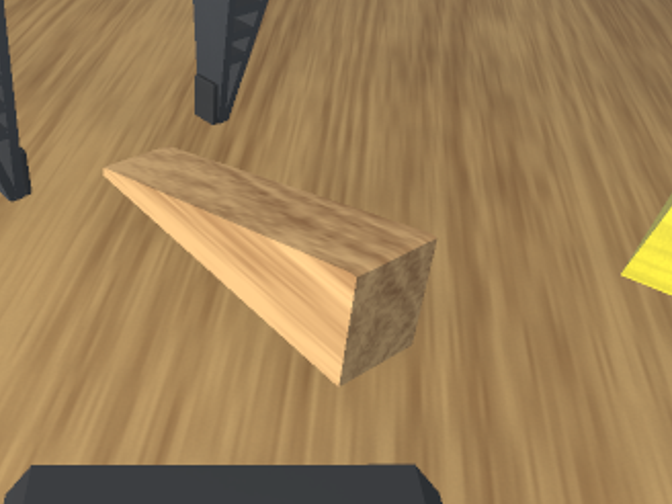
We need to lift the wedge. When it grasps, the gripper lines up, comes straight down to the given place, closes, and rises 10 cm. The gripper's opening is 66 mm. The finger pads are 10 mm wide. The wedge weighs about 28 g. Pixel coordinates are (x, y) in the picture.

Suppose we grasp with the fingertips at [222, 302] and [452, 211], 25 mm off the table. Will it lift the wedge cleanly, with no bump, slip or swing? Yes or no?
Yes
